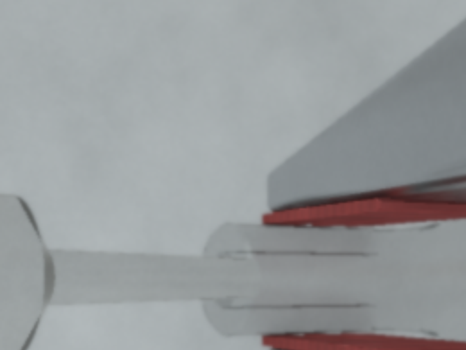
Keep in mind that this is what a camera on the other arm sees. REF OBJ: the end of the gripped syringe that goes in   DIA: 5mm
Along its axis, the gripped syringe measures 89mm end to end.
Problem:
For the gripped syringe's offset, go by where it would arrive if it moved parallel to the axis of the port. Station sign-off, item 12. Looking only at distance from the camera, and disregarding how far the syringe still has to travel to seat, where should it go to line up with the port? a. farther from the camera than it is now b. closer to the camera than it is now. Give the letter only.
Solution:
a

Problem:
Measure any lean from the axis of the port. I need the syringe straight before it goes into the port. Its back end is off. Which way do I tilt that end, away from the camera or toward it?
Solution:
Away from the camera.
